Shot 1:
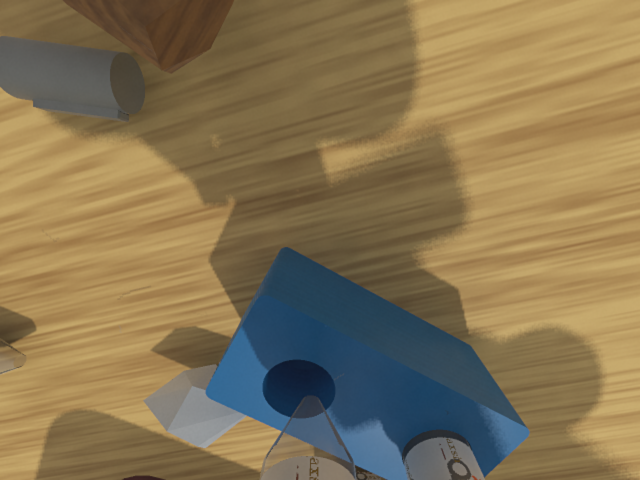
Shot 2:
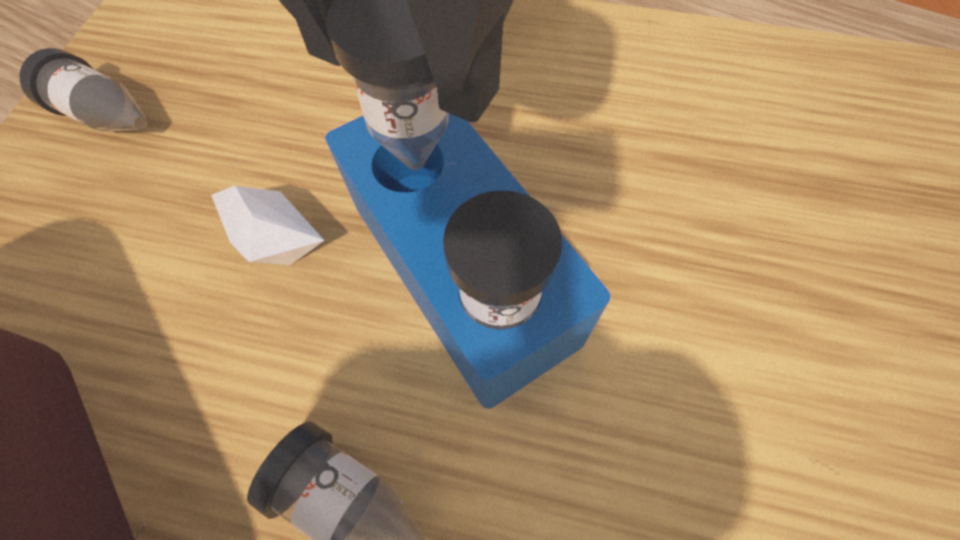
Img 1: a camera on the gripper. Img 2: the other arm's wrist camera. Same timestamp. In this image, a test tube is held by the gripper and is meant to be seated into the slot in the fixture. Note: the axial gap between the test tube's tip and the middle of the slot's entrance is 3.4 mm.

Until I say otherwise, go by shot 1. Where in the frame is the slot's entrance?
(298, 390)

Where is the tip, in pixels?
(311, 402)

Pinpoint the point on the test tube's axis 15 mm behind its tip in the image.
(309, 454)

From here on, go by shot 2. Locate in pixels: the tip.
(415, 162)

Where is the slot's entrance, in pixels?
(407, 162)

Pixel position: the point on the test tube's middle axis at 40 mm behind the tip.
(395, 46)

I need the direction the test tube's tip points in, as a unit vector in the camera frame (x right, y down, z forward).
[-0.01, 0.42, 0.91]

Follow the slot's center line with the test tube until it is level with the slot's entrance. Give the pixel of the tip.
(416, 169)

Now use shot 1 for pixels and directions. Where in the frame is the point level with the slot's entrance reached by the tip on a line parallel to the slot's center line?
(311, 393)

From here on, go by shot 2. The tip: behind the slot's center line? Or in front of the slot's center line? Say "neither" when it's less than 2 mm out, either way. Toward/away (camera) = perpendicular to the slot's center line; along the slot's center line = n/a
in front

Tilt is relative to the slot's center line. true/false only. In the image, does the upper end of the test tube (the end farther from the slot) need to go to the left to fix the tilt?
true

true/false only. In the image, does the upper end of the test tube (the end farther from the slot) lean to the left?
false

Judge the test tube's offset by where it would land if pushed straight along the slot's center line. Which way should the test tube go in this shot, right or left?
It should go left.

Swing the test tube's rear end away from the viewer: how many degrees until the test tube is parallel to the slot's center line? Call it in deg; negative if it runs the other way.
1.3
